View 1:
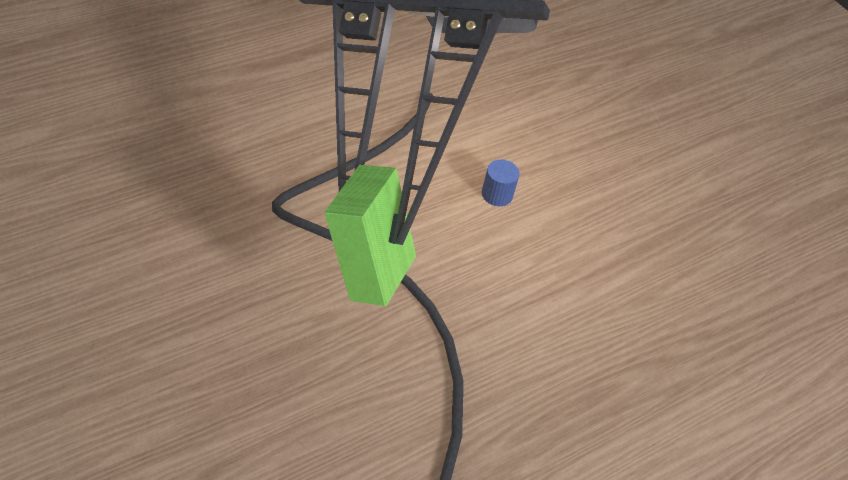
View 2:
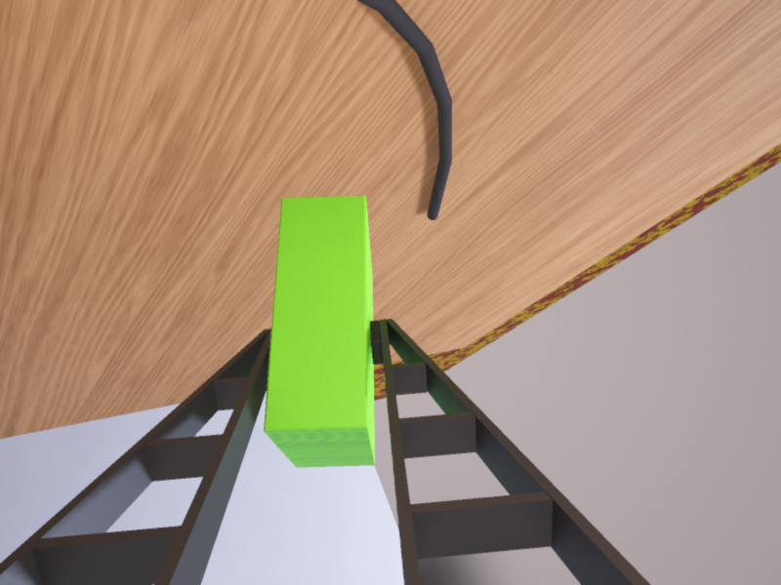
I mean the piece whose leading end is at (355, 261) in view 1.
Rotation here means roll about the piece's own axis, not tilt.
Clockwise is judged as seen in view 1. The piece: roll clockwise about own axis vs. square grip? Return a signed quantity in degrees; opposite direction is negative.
-3
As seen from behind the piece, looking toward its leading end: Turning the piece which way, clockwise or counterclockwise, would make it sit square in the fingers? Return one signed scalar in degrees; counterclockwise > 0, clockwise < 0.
3
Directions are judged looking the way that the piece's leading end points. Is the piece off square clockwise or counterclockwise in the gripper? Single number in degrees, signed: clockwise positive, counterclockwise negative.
3
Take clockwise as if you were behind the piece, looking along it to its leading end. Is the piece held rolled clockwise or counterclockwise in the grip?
Clockwise
